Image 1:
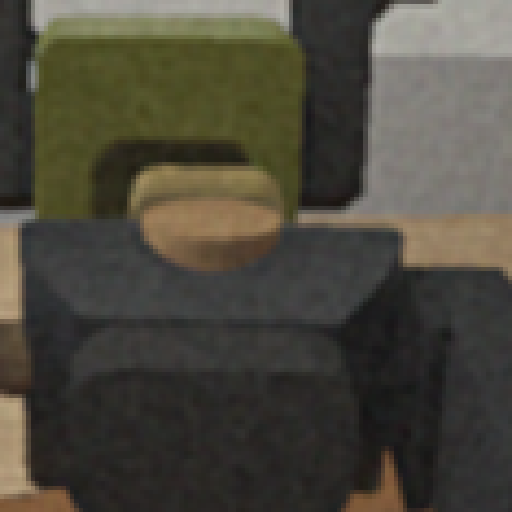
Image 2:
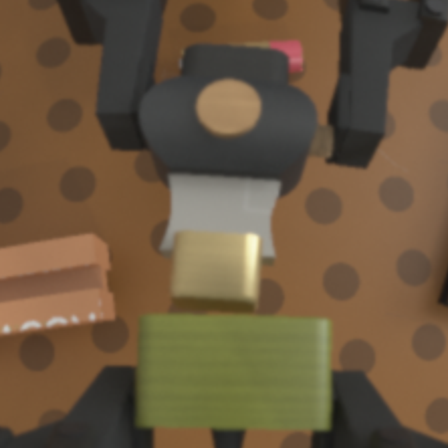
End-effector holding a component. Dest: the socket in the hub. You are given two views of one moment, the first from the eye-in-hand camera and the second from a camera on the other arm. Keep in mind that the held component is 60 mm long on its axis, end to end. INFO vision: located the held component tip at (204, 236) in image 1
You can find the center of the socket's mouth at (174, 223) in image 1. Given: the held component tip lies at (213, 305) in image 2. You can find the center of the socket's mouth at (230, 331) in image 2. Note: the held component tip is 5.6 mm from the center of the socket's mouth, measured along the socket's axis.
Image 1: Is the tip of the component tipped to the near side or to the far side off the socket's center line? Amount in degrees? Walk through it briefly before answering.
If it were straight, the component would be seen about 18° from end-on
It's seen about 18° from end-on
Its rear end leans 18 - 18 = 0°
So: 0°
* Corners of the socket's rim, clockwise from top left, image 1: (93, 145), (257, 145), (251, 298), (94, 299)
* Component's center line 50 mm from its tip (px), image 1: (209, 401)
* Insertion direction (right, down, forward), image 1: [-0.08, -0.38, 0.92]
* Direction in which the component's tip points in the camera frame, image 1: [-0.02, -0.38, 0.92]
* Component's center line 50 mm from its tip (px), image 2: (232, 98)
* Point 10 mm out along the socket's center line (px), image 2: (231, 285)
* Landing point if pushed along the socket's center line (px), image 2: (213, 331)
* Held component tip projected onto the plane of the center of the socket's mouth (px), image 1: (202, 223)
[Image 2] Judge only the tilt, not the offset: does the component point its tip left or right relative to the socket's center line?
Left
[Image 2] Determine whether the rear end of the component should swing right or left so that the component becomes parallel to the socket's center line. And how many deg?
Left, 3°
